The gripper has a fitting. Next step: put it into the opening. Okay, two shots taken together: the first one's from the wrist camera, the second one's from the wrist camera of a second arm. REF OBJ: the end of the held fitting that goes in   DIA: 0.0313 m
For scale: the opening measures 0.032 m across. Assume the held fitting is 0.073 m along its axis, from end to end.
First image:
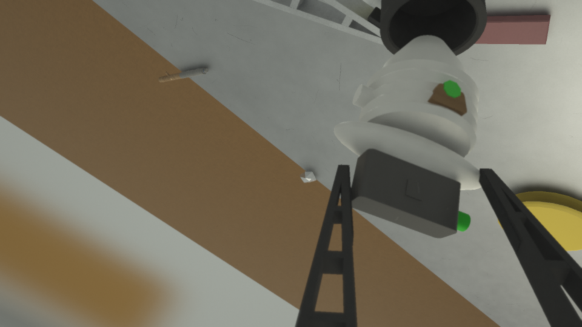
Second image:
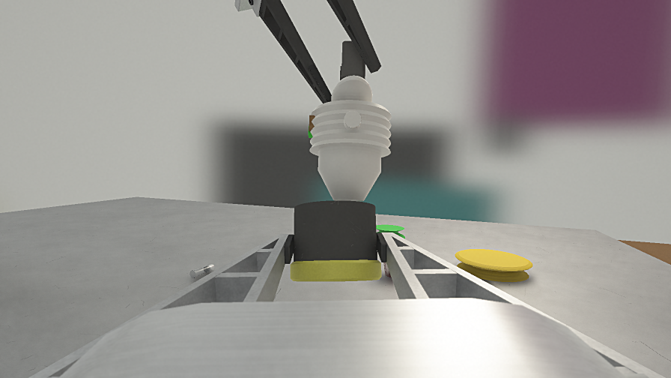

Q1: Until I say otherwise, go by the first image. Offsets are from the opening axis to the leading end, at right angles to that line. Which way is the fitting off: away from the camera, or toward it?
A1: away
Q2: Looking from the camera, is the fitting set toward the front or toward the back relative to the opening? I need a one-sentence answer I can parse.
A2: It is set toward the back.
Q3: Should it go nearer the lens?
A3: Yes
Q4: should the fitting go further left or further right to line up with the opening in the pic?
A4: further right
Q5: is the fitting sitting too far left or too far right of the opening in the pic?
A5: too far left
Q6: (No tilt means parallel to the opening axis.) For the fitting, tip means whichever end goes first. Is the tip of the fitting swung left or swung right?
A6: It's swung right.
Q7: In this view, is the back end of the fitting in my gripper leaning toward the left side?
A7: Yes
